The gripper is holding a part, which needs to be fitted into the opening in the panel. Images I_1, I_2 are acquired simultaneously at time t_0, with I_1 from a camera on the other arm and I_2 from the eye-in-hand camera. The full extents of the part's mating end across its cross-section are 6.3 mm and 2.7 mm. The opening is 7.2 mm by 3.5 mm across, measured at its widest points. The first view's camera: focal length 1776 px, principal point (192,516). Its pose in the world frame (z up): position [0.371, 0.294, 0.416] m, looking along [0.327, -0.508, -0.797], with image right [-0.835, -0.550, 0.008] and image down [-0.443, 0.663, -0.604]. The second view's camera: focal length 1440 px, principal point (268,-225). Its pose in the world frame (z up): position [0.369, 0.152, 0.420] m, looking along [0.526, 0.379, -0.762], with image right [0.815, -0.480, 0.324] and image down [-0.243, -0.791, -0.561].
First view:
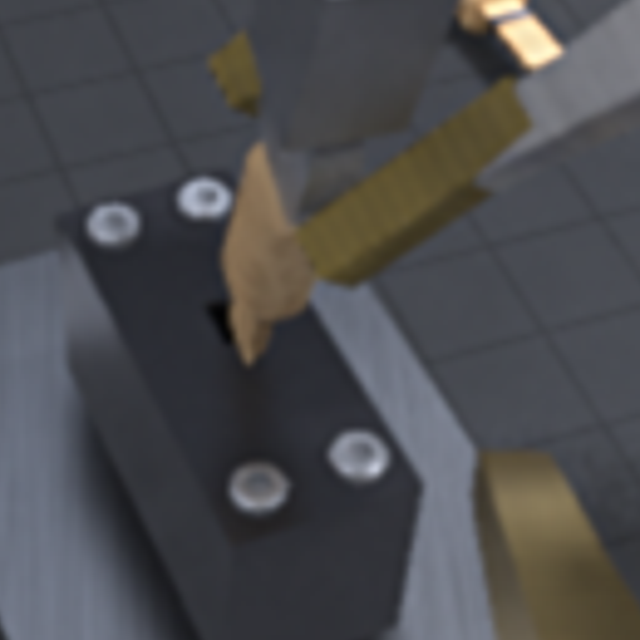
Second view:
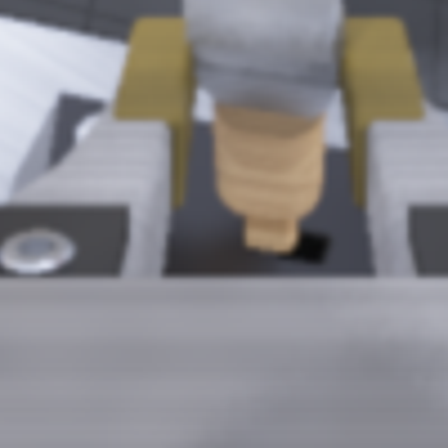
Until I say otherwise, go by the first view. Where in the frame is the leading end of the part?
(247,335)

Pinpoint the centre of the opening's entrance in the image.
(229,319)

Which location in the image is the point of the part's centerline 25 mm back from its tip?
(279,234)

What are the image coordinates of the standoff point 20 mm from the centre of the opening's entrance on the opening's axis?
(233,192)

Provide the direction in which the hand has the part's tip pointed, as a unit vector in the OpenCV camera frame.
[-0.10, 0.32, 0.94]

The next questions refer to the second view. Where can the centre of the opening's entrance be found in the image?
(301,245)

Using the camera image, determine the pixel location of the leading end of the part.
(269,238)

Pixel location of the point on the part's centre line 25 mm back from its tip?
(269,141)

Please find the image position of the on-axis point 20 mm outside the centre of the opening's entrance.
(366,185)

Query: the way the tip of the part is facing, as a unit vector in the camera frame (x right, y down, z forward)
[0.00, 0.64, 0.77]

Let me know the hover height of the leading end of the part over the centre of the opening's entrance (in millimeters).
1.4 mm

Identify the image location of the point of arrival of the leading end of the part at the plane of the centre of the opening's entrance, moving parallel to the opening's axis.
(265,242)

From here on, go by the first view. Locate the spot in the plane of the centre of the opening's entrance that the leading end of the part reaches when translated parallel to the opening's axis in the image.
(247,344)

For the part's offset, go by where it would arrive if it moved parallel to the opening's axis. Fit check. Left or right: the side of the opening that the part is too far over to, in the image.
Right

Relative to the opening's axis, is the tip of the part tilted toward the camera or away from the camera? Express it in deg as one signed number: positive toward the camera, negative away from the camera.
-18

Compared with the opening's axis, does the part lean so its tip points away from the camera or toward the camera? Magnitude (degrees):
Away, 18 degrees

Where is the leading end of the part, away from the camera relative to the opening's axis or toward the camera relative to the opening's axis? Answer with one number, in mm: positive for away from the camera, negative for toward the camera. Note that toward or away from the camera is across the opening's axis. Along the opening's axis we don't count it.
-3.8

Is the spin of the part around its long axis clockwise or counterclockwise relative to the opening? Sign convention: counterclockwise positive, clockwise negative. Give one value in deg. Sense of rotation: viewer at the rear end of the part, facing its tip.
-6

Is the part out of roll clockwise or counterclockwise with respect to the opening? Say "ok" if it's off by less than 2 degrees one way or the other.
Clockwise

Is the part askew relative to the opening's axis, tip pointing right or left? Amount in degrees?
Left, 6 degrees

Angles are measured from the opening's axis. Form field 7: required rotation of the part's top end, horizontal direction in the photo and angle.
Left, 6°
